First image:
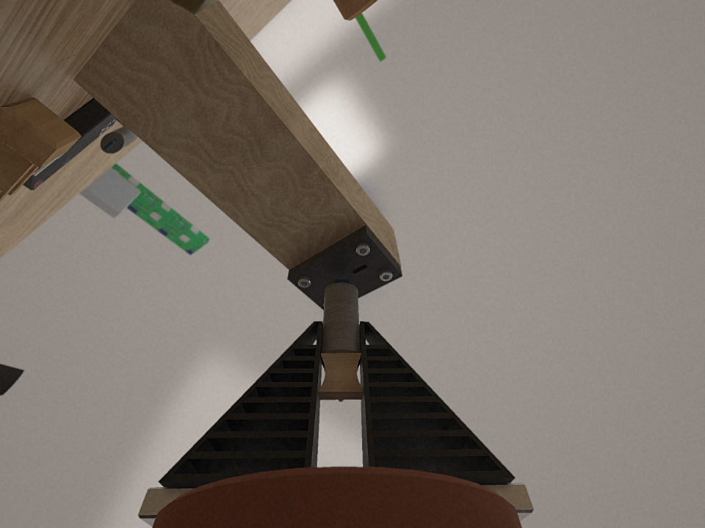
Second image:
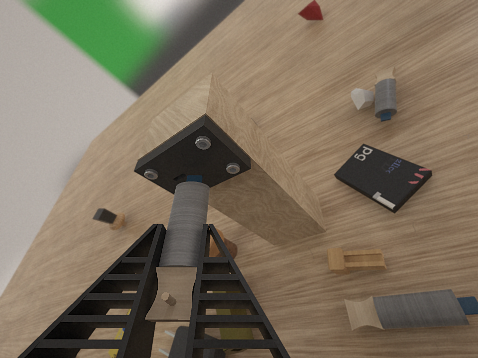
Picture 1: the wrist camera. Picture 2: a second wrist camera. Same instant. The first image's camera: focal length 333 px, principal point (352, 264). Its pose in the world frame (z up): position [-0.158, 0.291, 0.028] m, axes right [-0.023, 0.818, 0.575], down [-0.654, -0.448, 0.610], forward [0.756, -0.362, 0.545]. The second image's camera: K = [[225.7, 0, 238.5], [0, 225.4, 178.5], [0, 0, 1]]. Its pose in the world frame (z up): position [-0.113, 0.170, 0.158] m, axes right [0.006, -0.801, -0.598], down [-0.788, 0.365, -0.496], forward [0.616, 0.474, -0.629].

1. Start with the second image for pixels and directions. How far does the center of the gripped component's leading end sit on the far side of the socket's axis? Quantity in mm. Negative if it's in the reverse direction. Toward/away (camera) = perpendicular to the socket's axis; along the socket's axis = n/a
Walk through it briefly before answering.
The second image: tip at (195, 176), socket at (179, 177)
The first image: tip at (341, 280), socket at (359, 269)
Let g be the gap along the axis, d the offset away from the second image's camera, and s the offset to the right in the second image
s ≈ 6.4 mm
In the second image it looks -1.8 mm out along the axis: 0.8 g + 0.6 d - 0.02 s = -1.8
In the first image it looks 4.3 mm out along the axis: 0.67 g - 0.69 d - 0.27 s = 4.3
Solving: g = 2.6 mm, d = -6.2 mm
So: -6.2
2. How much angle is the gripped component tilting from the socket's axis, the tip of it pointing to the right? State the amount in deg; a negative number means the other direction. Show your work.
Tip at (195, 176)
50 mm back along its center line: (173, 308)
If it were straight, that would be at (173, 308)
The difference has a component of 0.0 px to the right
At about 3.47 px/mm, that's 0.0 / 3.47 = 0.0 mm
Its rear end leans asin(0.0 / 50) = 0° that way
So: 0
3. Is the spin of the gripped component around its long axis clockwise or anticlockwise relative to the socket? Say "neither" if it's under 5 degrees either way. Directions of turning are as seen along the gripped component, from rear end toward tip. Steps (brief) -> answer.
Across its tip, its midline runs from (187, 176) to (202, 176)
Matched to the socket, that would run from (189, 178) to (200, 173)
So it's rolled about 37° clockwise
So: Clockwise
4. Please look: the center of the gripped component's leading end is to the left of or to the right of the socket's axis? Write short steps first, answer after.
Tip at (195, 176), socket at (179, 177)
Gap along the axis ≈ 2.6 mm
Pushed straight in, it lands at (195, 171)
Its miss has a component of 14.8 px to the right
Scale that way ≈ 2.3 px/mm
Offset = 14.8 / 2.3 = 6.4 mm
So: Right
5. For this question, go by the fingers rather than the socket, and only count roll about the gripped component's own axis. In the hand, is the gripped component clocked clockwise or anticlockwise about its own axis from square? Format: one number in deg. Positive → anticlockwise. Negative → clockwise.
0
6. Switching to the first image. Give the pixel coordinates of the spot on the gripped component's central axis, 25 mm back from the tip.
(341, 325)
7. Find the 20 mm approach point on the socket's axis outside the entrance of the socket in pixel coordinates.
(361, 303)
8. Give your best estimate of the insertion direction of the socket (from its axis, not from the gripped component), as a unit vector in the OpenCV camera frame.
[-0.02, -0.65, 0.76]
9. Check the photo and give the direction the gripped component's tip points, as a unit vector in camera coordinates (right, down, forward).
[-0.02, -0.65, 0.76]
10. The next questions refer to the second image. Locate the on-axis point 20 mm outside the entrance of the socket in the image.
(171, 216)
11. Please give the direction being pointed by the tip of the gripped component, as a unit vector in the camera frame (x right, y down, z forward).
[0.01, -0.79, 0.62]
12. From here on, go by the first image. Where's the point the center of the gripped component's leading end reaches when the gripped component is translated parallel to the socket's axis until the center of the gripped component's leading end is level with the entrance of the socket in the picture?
(341, 276)
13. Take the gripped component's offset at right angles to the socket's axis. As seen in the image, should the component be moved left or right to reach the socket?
Right
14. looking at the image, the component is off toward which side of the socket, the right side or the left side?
the left side
